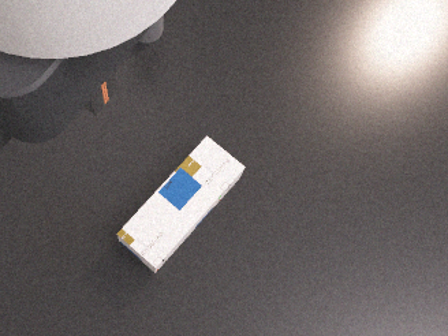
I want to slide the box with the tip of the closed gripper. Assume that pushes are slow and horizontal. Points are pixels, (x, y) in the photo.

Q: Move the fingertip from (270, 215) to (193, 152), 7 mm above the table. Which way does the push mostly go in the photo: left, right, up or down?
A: left

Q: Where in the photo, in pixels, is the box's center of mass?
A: (180, 205)

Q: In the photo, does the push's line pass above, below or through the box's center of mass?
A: Above it

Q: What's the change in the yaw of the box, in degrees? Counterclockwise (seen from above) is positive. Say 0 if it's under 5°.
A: 40
